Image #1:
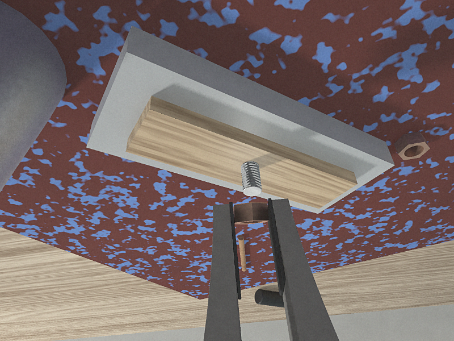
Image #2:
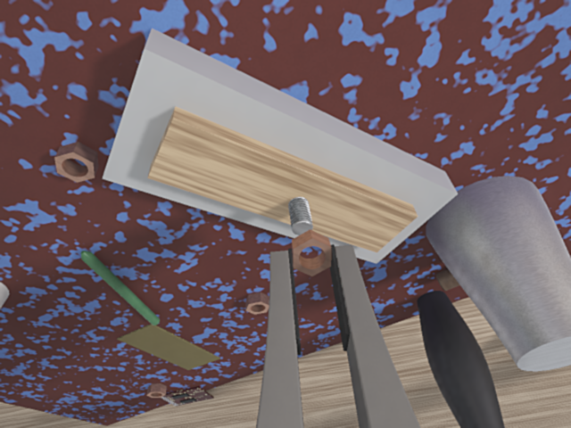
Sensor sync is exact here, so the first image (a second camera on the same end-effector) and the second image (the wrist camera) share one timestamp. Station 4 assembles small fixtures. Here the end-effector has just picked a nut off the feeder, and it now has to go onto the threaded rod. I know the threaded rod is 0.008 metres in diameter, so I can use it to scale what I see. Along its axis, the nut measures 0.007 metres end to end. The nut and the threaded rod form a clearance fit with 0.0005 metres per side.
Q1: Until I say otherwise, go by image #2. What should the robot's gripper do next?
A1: Swing the nut's rear end 22° away from the camera, pivoting on its leading end. Move the nut 1.6 mm left and 2.2 mm towards the camera. Then slide it straight on.
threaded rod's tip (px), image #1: (252, 191)
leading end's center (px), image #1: (249, 204)
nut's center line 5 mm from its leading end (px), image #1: (250, 217)
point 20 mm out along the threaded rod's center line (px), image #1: (257, 237)
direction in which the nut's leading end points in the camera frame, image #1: [-0.07, -0.97, 0.23]
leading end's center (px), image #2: (309, 247)
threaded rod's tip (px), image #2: (302, 228)
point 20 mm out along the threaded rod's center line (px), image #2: (309, 275)
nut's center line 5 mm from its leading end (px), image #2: (311, 255)
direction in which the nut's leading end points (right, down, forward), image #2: [-0.06, -0.42, 0.91]
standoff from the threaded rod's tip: 7.2 mm
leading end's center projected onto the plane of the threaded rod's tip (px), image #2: (307, 232)
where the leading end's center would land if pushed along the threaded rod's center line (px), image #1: (248, 189)
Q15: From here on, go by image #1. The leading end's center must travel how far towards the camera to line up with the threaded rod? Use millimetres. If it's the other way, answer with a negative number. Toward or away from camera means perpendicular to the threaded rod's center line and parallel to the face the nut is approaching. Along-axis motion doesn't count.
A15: -2.2
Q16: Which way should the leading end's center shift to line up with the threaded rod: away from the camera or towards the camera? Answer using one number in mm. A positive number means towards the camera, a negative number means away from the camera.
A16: -2.2
